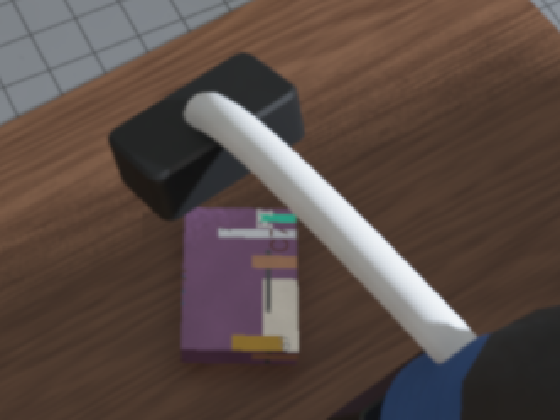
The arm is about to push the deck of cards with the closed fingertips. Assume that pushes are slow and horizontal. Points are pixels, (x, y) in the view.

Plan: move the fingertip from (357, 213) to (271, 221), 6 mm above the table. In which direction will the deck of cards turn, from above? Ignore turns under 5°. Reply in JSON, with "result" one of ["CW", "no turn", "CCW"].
{"result": "CCW"}
